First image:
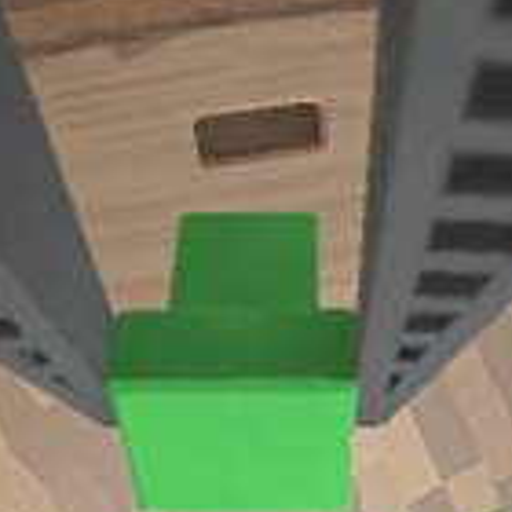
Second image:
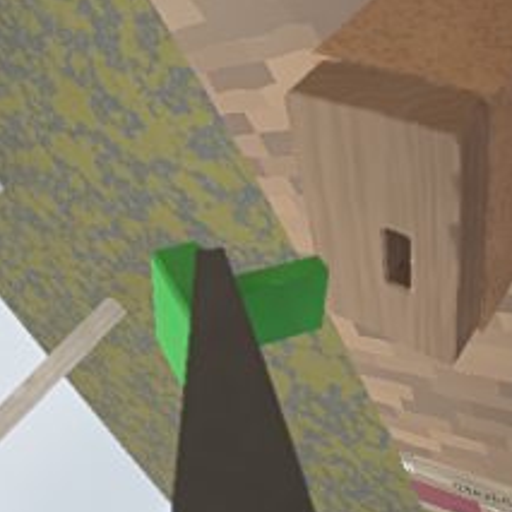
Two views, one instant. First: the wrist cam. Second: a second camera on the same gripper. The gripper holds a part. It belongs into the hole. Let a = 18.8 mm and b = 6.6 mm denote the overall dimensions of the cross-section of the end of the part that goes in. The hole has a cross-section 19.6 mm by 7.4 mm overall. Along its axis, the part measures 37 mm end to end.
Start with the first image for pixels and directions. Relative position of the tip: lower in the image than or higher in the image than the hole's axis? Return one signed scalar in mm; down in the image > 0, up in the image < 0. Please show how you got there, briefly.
Tip at (250, 227), hole at (260, 132)
Gap along the axis ≈ 23.0 mm
Pushed straight in, it lands at (221, 188)
Its miss has a component of 53.2 px down in the image
Scale that way ≈ 6.24 px/mm
Offset = 53.2 / 6.24 = 8.5 mm
So: 8.5
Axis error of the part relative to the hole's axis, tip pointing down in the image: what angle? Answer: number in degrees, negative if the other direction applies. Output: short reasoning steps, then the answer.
Tip at (250, 227)
30 mm back along its center line: (240, 404)
If it were straight, that would be at (302, 299)
The difference has a component of 113.9 px down in the image
At about 8.07 px/mm, that's 113.9 / 8.07 = 14.1 mm
Its tail end leans asin(14.1 / 30) = 28° that way, so its tip points up in the image
So: -28
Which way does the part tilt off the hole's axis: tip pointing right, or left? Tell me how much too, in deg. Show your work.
Tip at (250, 227)
30 mm back along its center line: (240, 404)
If it were straight, that would be at (302, 299)
The difference has a component of 56.6 px left
At about 8.68 px/mm, that's 56.6 / 8.68 = 6.5 mm
Its tail end leans asin(6.5 / 30) = 13° that way, so its tip points right
So: Right, 13 degrees
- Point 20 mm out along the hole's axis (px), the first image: (289, 159)
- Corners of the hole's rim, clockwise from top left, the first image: (193, 119), (320, 101), (324, 146), (199, 165)
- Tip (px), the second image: (320, 292)
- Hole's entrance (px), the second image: (397, 261)
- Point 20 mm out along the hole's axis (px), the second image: (357, 314)
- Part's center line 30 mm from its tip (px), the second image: (202, 323)
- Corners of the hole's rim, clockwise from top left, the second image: (382, 229), (408, 238), (410, 292), (386, 282)
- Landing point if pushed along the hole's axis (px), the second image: (369, 232)
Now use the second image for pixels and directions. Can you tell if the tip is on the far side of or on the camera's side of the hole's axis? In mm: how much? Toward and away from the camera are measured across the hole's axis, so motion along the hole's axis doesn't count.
Camera's side, 2.3 mm
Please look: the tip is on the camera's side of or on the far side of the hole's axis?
Camera's side
